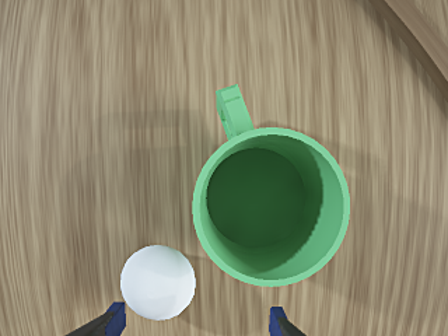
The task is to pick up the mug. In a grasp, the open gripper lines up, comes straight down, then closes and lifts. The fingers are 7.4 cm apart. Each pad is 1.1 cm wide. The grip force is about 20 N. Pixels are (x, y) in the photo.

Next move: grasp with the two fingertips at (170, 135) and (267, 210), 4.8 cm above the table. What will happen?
It's held firmly, and lifts cleanly.
